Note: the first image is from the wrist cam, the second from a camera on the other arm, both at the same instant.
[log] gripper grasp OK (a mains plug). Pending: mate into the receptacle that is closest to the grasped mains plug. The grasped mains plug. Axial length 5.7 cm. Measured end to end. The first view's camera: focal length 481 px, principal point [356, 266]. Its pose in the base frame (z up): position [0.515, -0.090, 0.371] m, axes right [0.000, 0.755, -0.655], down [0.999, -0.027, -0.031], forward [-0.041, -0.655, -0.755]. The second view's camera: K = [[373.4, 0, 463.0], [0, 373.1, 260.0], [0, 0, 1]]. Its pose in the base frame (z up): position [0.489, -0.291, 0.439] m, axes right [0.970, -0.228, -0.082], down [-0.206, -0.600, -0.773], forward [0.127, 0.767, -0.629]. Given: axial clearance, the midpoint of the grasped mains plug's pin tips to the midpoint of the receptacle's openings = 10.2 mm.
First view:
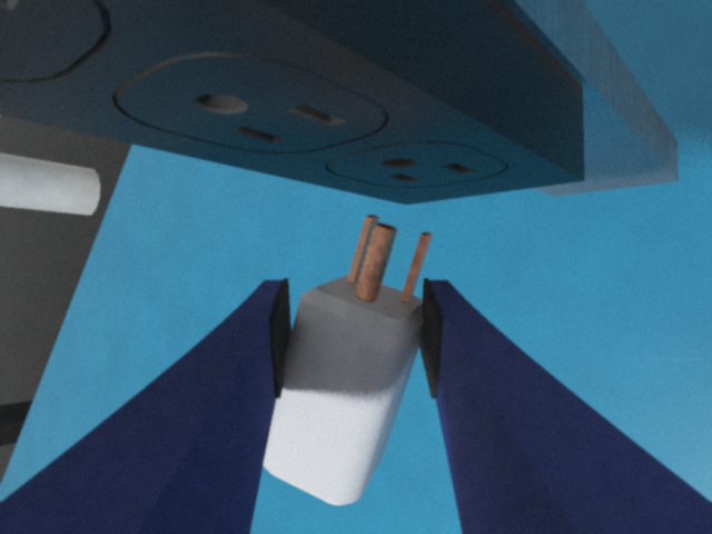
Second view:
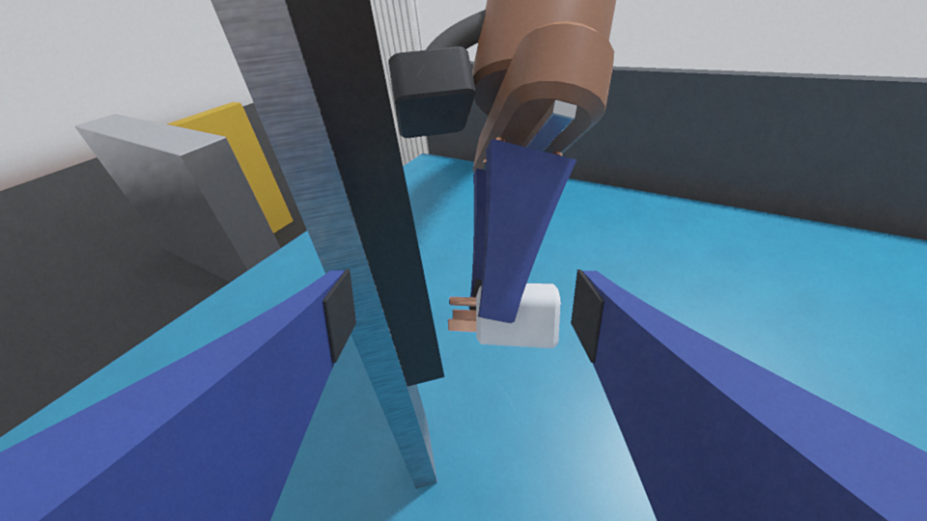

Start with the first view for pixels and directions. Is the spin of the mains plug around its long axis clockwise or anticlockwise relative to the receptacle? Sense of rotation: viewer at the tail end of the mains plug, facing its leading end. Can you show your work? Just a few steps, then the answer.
Across its leading end, its midline runs from [363, 214] to [426, 234]
Matched to the receptacle, that would run from [369, 215] to [420, 234]
So it's rolled about 24° clockwise
Final answer: Clockwise
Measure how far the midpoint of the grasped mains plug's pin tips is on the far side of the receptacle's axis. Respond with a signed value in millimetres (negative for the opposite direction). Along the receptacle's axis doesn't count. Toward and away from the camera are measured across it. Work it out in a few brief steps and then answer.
The first view: leading end at [394, 224], receptacle at [416, 168]
The second view: leading end at [450, 310], receptacle at [429, 303]
Let g be the gap along the axis, d the offset away from the first view's camera, and s the offset to the right in the first view
s ≈ -4.6 mm
In the first view it looks 11.2 mm out along the axis: 0.97 g + 0.24 d + 0.01 s = 11.2
In the second view it looks 6.5 mm across the axis (down is positive): 0.99 d - 0.17 s = 6.5
Solving: g = 10.2 mm, d = 5.8 mm
Final answer: 5.8
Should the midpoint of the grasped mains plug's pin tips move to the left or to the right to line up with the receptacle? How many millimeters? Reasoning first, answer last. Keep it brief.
Leading end at [394, 224], receptacle at [416, 168]
Gap along the axis ≈ 10.2 mm
Pushed straight in, it lands at [394, 176]
Its miss has a component of 22.6 px to the left
Scale that way ≈ 4.93 px/mm
Offset = 22.6 / 4.93 = 4.6 mm
Final answer: Right, 4.6 mm
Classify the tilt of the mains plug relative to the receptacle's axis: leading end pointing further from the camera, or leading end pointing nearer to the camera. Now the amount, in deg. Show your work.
If it were straight, the mains plug would be seen about 83° from end-on
It's seen about 95° from end-on
Its tail end leans 95 - 83 = 12° further from the camera, so its leading end points nearer to the camera
Final answer: Nearer, 12°
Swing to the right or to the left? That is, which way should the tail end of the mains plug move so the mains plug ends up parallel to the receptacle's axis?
Right
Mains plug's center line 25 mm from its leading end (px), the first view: [361, 333]
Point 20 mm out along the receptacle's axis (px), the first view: [417, 270]
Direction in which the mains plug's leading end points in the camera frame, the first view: [0.27, -0.94, -0.20]
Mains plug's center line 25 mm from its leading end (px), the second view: [495, 313]
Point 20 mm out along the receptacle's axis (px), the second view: [464, 295]
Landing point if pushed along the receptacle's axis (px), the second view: [431, 315]
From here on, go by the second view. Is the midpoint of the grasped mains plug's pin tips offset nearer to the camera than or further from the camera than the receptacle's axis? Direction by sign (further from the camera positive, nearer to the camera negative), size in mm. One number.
-3.4
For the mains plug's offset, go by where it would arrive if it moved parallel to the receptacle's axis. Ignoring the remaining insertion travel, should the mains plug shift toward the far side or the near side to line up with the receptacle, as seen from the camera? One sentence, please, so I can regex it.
It should shift toward the far side.
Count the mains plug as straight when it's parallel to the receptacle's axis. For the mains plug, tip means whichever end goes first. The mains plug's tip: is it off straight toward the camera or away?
Away, by 15°.
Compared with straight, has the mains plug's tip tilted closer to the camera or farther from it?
Farther from the camera.
